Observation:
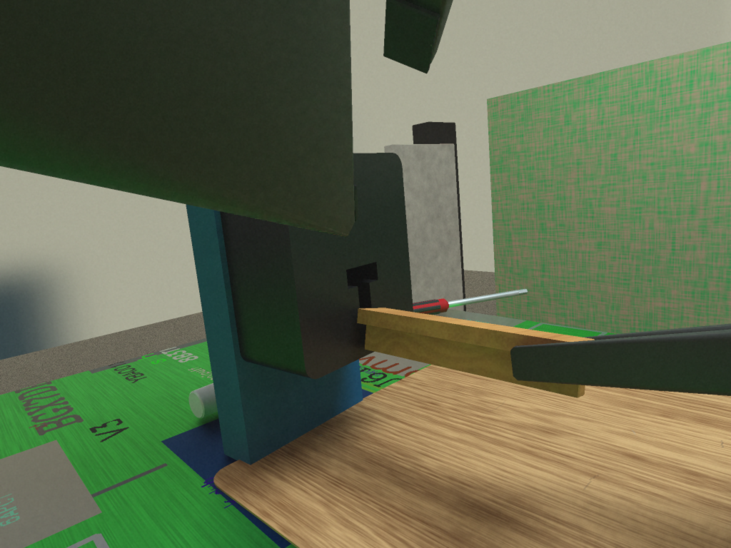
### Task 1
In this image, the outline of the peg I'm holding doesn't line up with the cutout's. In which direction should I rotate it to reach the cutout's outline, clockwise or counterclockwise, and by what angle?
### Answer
Counterclockwise, 13°.

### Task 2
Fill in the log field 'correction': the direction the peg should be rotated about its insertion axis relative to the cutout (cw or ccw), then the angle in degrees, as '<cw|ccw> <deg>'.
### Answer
ccw 13

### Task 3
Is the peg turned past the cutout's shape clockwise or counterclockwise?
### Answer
clockwise

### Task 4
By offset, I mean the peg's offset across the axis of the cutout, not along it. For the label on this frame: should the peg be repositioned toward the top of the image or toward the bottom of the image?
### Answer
Top

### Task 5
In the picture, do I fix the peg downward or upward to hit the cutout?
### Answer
Fix it upward in the picture.

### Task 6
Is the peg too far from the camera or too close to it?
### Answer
Too far from the camera, by 4.8 mm.

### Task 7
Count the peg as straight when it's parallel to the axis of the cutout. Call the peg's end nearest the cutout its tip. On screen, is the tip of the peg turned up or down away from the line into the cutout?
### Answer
up
